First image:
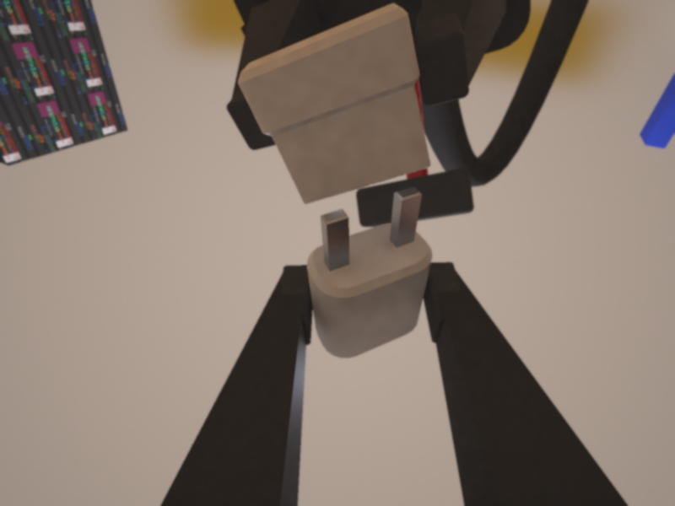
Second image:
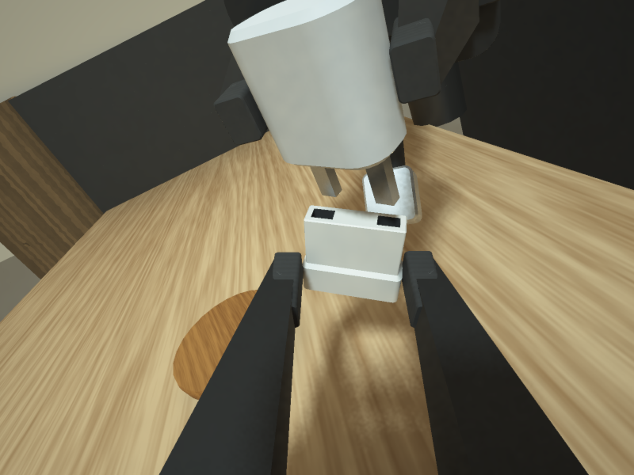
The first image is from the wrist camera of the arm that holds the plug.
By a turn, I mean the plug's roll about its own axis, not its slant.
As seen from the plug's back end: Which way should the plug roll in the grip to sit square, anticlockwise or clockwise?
Anticlockwise
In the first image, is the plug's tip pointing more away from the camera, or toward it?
Toward
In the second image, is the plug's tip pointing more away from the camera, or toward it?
Away
